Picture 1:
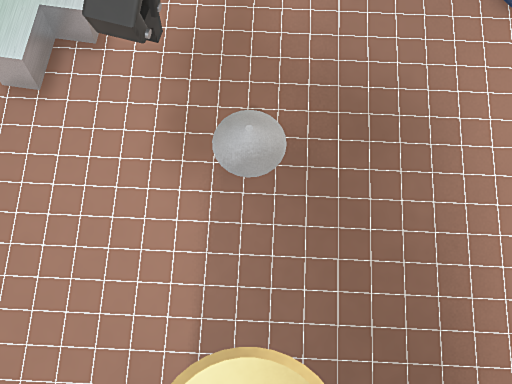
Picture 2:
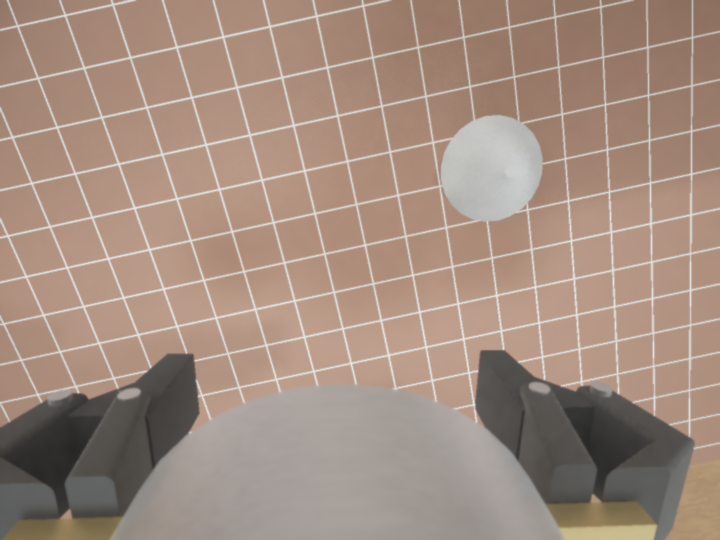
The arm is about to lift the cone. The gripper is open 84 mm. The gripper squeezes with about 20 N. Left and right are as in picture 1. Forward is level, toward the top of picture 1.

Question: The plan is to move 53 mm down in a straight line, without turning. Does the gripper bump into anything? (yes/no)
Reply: no
